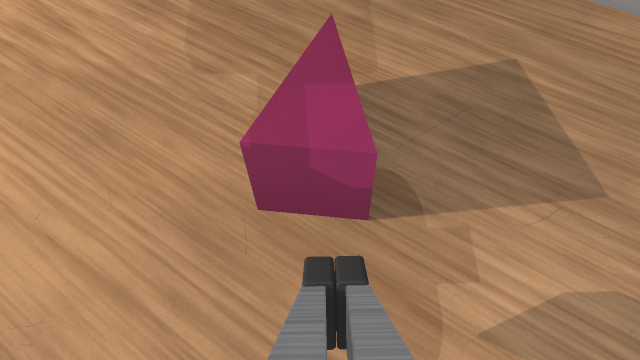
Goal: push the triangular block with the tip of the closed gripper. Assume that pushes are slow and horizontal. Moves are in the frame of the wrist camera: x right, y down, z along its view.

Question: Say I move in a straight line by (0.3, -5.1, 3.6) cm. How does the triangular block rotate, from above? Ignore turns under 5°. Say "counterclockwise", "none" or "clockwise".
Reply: counterclockwise

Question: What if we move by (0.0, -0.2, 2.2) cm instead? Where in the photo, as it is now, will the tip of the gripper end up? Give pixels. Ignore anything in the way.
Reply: (332, 264)

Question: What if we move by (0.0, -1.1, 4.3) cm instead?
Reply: (330, 231)

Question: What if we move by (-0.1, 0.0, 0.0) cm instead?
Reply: (330, 287)

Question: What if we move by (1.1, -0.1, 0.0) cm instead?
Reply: (372, 283)

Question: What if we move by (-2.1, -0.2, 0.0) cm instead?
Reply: (259, 278)

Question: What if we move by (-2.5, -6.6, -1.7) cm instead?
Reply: (237, 36)
